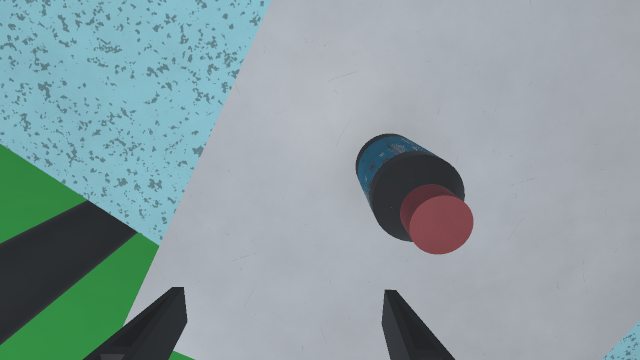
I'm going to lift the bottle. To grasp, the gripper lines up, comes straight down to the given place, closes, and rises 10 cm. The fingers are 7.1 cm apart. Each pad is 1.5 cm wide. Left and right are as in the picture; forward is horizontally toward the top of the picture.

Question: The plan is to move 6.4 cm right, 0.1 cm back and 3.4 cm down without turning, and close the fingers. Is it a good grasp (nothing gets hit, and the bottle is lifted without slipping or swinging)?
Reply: No.

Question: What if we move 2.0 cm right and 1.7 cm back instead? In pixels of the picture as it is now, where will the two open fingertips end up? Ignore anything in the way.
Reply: (246, 343) and (434, 345)

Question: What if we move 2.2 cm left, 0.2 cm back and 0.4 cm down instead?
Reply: (130, 301) and (321, 303)

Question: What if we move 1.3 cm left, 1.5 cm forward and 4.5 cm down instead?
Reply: (190, 218) and (338, 220)

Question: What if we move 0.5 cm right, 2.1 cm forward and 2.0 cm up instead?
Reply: (167, 288) and (417, 291)

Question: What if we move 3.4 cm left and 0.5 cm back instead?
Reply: (93, 317) and (289, 319)

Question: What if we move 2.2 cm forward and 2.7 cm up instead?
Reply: (136, 297) and (407, 300)

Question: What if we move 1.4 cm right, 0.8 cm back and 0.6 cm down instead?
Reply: (231, 312) and (414, 314)
